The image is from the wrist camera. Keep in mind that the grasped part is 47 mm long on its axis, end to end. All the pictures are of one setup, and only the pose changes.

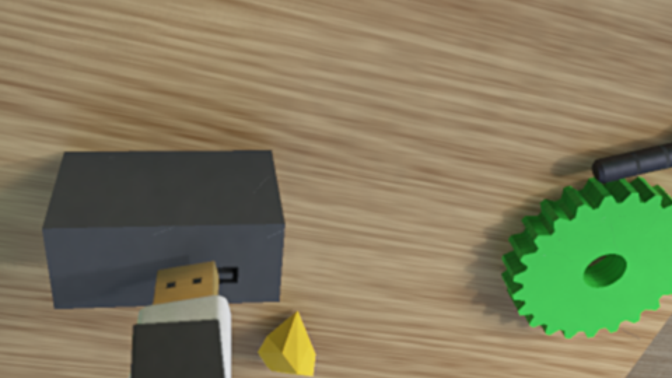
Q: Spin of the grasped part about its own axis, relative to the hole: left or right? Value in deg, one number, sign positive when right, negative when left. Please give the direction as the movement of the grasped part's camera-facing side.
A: -12

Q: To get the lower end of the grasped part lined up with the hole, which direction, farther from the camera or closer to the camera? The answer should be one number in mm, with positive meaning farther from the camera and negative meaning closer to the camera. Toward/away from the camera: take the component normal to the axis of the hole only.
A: 4.1
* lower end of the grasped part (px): (188, 273)
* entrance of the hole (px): (210, 275)

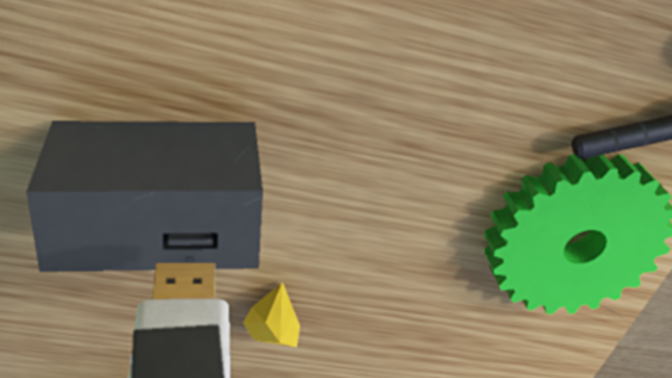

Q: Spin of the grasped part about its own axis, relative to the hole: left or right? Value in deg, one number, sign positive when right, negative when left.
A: 0

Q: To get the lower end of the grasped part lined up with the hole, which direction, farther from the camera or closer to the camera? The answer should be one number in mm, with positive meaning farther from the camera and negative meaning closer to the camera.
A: 1.5
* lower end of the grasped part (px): (185, 270)
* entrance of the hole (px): (190, 241)

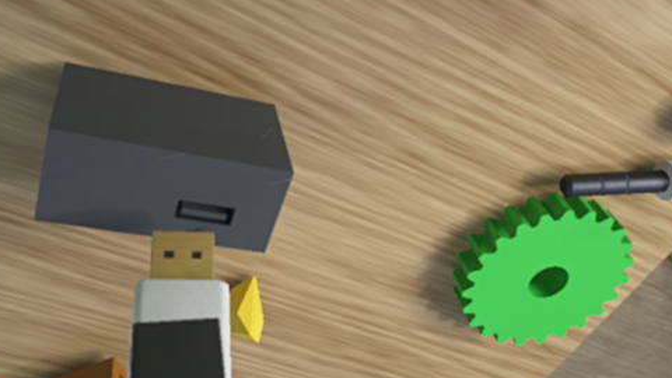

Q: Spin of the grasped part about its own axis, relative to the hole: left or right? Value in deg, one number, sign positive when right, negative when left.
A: -11

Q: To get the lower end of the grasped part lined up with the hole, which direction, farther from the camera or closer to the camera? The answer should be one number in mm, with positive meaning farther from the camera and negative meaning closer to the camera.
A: 0.6
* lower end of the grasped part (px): (183, 237)
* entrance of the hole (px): (205, 213)

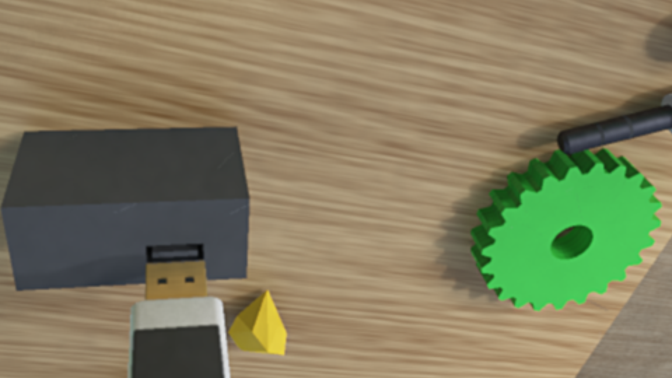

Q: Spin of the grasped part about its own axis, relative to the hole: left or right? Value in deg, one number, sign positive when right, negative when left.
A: 0

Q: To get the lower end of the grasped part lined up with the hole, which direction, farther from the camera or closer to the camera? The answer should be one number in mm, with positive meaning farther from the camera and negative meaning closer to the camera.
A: 0.0
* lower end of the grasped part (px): (175, 270)
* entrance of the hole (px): (175, 253)
